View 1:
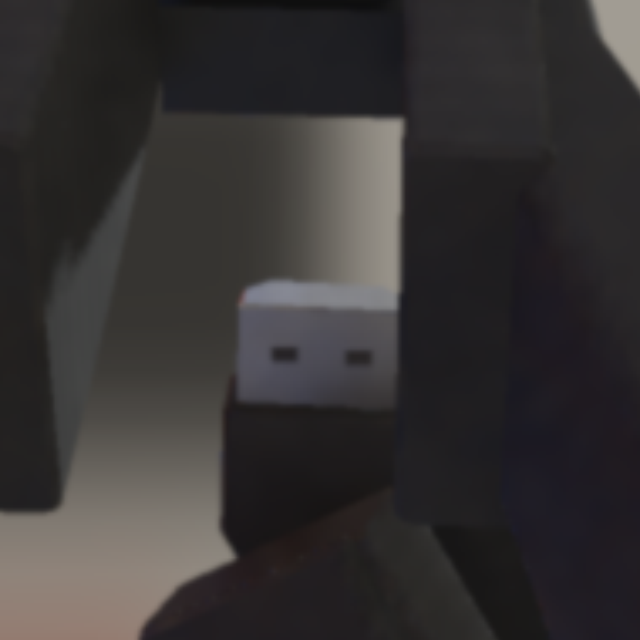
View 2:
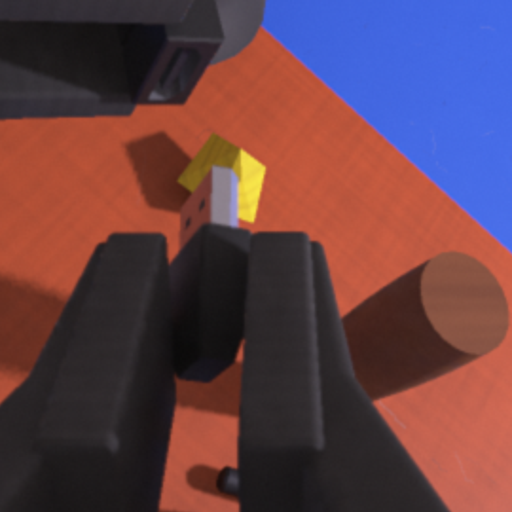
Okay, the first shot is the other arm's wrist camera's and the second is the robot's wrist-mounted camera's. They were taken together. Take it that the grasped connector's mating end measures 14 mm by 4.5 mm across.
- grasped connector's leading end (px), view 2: (211, 189)
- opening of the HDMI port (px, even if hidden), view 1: (286, 85)

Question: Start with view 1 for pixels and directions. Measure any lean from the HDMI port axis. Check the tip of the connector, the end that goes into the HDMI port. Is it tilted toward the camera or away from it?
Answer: Away from it
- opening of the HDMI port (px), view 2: (177, 74)

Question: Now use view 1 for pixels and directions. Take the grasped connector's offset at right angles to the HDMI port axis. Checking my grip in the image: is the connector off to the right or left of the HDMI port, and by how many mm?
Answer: Right, 3.0 mm

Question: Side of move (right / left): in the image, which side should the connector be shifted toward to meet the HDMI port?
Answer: Left
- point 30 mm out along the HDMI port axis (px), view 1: (290, 373)

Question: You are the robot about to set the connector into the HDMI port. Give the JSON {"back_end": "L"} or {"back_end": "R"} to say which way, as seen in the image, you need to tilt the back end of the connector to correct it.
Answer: {"back_end": "R"}
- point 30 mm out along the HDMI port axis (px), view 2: (217, 255)

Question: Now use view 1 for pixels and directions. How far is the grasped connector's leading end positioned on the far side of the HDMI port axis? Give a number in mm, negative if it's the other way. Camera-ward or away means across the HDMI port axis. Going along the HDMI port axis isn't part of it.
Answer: -0.4

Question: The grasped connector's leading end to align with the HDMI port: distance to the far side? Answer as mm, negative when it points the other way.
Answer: 0.4
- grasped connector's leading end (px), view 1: (325, 295)
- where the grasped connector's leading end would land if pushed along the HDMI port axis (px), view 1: (324, 87)
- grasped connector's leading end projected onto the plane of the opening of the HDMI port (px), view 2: (182, 63)
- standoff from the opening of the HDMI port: 21.1 mm
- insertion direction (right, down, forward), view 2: [-0.23, -0.89, 0.39]
